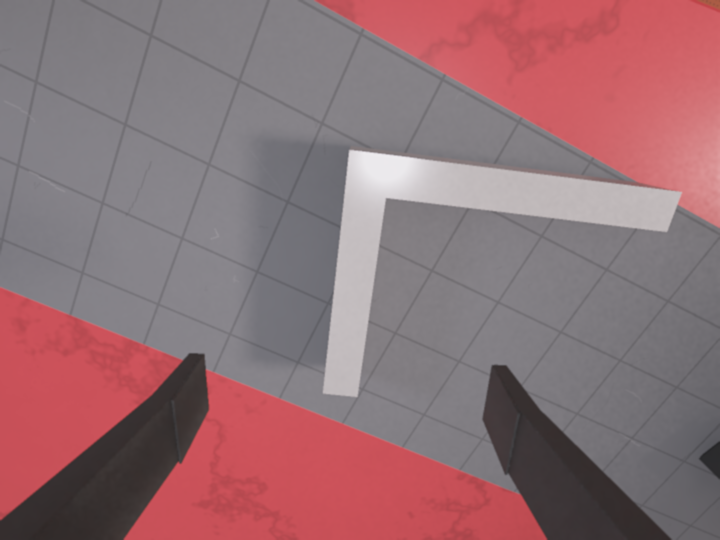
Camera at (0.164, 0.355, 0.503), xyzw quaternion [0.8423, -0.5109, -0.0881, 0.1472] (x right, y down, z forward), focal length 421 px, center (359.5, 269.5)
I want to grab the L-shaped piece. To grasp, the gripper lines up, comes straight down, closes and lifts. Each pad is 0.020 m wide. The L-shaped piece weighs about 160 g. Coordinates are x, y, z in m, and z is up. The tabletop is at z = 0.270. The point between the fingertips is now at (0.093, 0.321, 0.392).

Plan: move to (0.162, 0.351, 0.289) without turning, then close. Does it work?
No.

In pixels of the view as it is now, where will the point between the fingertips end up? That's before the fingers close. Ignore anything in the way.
(363, 127)

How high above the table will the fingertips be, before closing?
0.019 m

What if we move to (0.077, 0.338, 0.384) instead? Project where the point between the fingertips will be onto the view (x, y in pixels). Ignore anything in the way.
(284, 388)

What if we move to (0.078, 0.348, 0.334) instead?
(281, 310)

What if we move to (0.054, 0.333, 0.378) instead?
(271, 431)

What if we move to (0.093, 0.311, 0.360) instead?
(373, 347)

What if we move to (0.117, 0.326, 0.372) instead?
(370, 292)

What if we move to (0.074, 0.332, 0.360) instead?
(305, 364)

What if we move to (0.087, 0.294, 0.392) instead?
(415, 434)

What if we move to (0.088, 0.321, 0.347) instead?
(345, 329)
